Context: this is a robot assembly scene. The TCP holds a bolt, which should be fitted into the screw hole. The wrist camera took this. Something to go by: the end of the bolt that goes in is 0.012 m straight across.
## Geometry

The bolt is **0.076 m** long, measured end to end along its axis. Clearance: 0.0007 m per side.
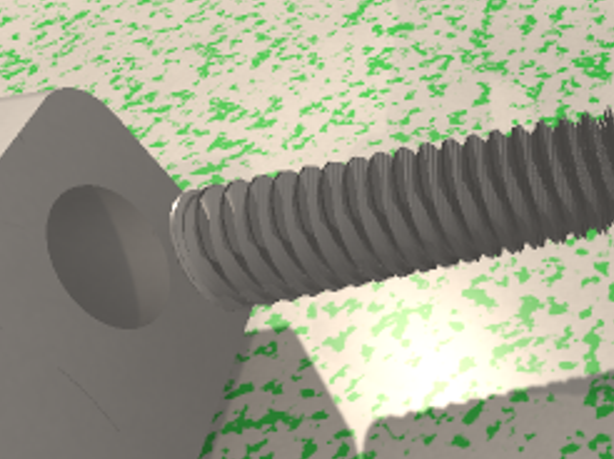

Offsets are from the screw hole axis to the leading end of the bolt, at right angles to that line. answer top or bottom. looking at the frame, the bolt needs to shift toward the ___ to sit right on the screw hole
top

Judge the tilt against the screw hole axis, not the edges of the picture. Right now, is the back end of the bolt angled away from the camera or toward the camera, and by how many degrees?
Away from the camera, 2 degrees

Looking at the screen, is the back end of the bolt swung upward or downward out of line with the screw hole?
upward

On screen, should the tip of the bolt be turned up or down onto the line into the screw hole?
up

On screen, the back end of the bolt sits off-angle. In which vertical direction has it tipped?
Up

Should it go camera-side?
Yes.
